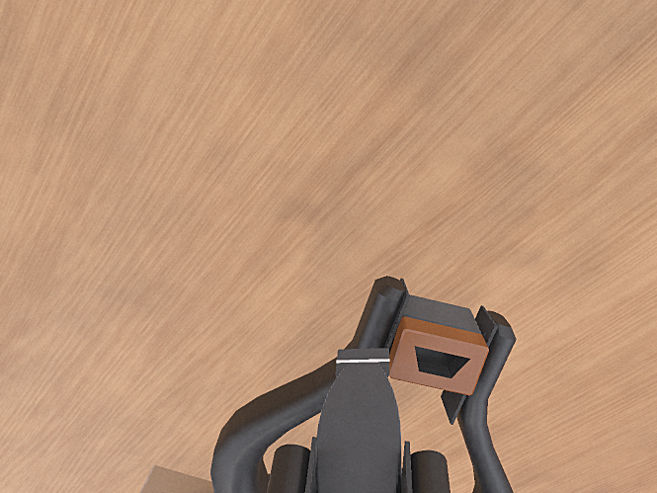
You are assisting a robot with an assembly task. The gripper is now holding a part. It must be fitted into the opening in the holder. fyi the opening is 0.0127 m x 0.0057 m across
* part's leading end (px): (363,356)
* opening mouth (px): (438,363)
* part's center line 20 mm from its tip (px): (361,419)
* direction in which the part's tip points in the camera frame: [0.05, -0.56, 0.83]
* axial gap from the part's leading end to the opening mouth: 0.0028 m
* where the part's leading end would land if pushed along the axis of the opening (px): (363,351)
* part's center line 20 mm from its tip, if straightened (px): (366,404)
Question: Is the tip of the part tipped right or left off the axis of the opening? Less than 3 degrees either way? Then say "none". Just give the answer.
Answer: right
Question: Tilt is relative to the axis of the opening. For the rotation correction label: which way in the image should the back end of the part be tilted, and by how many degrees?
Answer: Right, 4°
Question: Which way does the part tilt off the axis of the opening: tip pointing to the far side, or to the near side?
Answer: near side
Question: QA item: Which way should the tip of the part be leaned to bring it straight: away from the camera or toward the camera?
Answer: The tip should be leaned 9° away from the camera.
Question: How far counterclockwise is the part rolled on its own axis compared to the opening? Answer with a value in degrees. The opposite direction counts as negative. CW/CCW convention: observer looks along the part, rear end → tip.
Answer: +17
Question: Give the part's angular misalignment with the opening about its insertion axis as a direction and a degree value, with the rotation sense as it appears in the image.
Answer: anticlockwise 17 deg
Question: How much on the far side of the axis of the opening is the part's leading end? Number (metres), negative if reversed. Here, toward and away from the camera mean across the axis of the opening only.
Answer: -0.0059
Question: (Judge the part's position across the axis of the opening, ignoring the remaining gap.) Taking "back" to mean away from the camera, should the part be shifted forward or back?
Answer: back
